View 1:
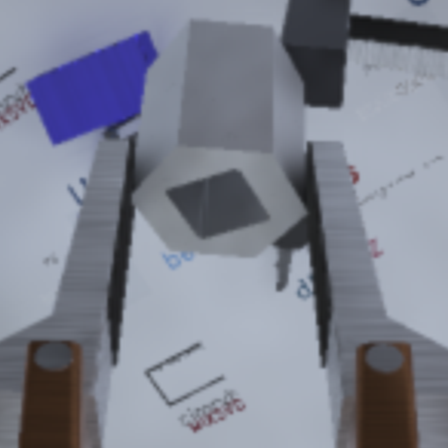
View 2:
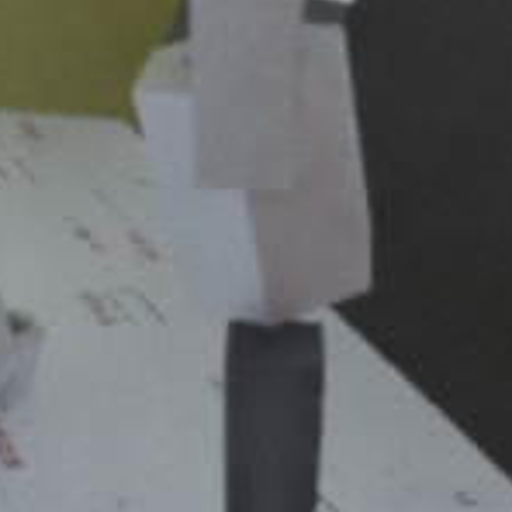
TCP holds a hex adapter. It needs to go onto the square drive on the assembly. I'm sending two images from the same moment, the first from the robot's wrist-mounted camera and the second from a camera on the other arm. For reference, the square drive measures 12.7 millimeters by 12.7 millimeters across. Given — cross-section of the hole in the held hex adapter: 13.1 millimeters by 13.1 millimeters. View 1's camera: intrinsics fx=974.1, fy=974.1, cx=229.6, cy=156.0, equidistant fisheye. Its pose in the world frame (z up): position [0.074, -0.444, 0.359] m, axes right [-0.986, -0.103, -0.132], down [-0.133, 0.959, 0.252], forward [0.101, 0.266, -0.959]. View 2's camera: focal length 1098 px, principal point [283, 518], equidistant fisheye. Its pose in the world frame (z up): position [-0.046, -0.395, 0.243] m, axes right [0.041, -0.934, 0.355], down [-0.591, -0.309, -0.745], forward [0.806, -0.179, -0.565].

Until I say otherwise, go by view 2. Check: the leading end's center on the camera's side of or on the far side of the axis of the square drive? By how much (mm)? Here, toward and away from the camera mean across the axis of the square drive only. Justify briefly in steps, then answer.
View 2: leading end at [280, 270], square drive at [275, 341]
View 1: leading end at [225, 75], square drive at [310, 77]
Let g be the gap along the axis, d the offset away from view 2's camera, and s the offset to the right in view 2
s ≈ 0.4 mm
In view 2 it looks 10.1 mm out along the axis: 0.88 g + 0.47 d = 10.1
In view 1 it looks -15.5 mm across the axis (right is positive): -1.0 d - 0.06 s = -15.5
Solving: g = 3.2 mm, d = 15.5 mm
So: Far side, 15.5 mm
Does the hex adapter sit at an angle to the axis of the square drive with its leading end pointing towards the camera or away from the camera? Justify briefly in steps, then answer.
Leading end at [280, 270]
10 mm back along its center line: [269, 208]
If it were straight, that would be at [282, 204]
The difference has a component of 2.9 px towards the camera
At about 2.6 px/mm, that's 2.9 / 2.6 = 1.1 mm
Its tail end leans asin(1.1 / 10) = 6° that way, so its leading end points away from the camera
So: Away
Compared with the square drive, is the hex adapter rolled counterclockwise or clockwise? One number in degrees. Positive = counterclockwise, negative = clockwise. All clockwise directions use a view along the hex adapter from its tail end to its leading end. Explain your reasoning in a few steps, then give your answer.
Across its leading end, its midline runs from [191, 304] to [365, 239]
Matched to the square drive, that would run from [185, 284] to [377, 257]
So it's rolled about 25° counterclockwise
So: 25
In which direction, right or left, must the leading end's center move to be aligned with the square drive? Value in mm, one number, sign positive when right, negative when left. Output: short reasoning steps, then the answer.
Leading end at [280, 270], square drive at [275, 341]
Gap along the axis ≈ 3.1 mm
Pushed straight on, it lands at [279, 290]
Its miss has a component of 3.2 px right
Scale that way ≈ 7.45 px/mm
Offset = 3.2 / 7.45 = 0.4 mm
So: -0.4
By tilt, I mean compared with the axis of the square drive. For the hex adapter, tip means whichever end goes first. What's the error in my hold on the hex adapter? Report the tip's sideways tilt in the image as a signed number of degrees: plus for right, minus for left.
10°
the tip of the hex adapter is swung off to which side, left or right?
right
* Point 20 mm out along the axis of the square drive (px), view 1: [302, 134]
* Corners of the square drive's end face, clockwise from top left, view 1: [277, 44], [347, 49], [342, 109], [275, 103]
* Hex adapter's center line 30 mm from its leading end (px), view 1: [218, 194]
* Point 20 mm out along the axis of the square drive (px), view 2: [279, 196]
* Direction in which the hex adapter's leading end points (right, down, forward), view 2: [0.15, 0.71, 0.68]
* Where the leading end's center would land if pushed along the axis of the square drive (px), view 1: [228, 67]
